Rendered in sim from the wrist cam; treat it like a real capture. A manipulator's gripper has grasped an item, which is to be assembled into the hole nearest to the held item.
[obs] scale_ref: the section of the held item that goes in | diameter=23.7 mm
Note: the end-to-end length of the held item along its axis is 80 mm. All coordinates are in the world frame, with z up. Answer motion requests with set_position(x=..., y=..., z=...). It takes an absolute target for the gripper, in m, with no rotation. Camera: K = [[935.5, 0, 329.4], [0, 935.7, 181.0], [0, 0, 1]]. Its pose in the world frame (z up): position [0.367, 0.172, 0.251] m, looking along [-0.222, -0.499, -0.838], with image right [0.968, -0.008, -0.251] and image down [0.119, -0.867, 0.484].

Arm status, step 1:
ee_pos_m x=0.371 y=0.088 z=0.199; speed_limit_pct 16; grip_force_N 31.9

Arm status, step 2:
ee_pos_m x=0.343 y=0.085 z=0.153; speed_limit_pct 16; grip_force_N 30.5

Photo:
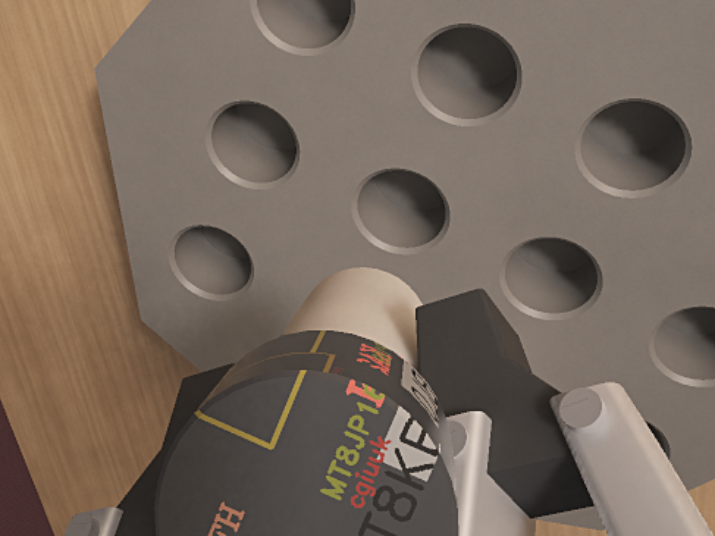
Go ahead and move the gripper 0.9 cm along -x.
set_position(x=0.334, y=0.085, z=0.153)
